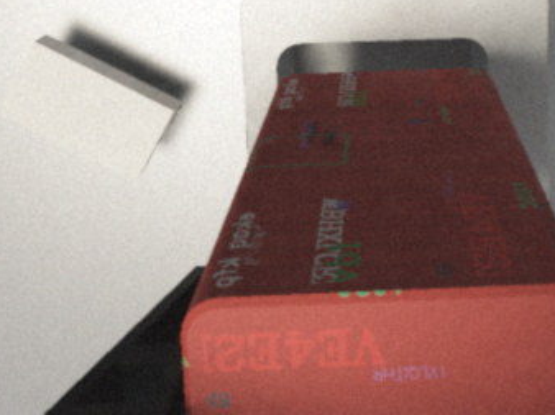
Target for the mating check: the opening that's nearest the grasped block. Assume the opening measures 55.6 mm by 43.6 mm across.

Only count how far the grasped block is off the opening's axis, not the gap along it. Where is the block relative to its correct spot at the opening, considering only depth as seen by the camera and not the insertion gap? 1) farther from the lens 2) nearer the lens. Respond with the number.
1
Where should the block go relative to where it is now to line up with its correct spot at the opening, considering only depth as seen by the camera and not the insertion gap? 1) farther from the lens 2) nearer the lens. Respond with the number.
2
